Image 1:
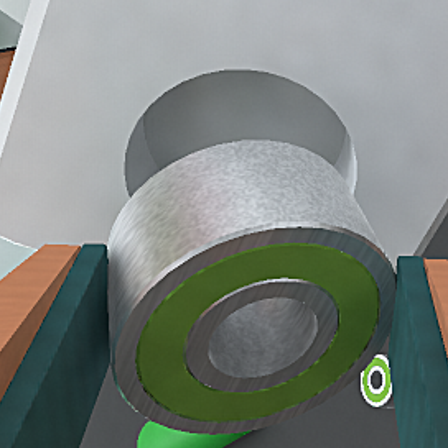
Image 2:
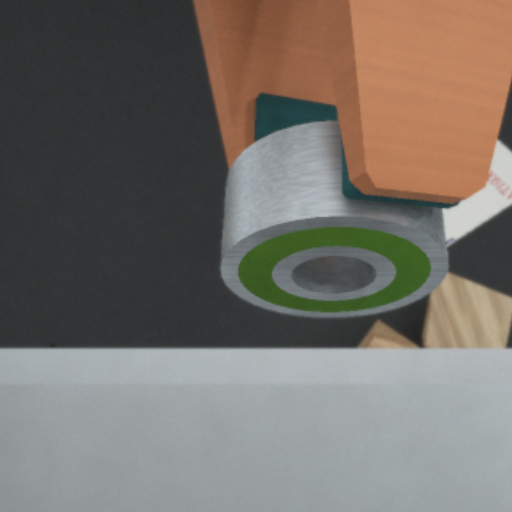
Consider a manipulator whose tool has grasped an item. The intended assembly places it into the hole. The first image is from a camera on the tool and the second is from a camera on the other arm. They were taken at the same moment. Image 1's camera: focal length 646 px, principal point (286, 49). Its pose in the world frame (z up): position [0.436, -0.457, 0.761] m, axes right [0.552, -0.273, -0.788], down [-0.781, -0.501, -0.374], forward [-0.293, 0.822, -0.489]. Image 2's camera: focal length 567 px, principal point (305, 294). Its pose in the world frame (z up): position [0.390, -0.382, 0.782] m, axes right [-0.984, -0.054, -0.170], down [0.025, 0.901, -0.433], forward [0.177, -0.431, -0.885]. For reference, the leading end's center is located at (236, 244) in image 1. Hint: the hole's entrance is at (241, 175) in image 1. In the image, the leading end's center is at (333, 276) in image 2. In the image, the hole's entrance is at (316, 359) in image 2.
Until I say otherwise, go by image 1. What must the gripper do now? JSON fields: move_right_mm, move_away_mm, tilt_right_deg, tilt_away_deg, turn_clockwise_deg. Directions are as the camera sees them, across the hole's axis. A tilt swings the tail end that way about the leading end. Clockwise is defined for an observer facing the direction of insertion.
{"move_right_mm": -0.1, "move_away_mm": -2.1, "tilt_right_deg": -15, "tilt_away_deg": -5, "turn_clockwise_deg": 0}
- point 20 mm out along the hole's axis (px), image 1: (230, 305)
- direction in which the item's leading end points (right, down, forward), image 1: [-0.27, -0.45, 0.85]
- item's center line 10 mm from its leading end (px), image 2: (332, 201)
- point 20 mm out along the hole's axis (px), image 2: (315, 182)
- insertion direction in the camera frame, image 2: [0.00, 0.99, -0.14]
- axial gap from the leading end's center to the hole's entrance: 9.4 mm
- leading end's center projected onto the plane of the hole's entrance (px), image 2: (334, 359)
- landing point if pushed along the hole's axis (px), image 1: (240, 191)
